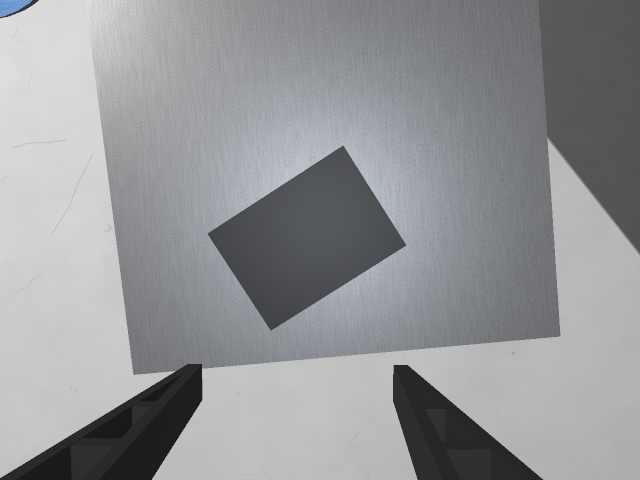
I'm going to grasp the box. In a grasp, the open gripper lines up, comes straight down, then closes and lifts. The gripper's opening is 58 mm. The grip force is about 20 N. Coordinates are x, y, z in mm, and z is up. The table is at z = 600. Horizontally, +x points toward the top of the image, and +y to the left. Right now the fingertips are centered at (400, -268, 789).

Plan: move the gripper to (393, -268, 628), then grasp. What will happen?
A finger hits the box on the way in.
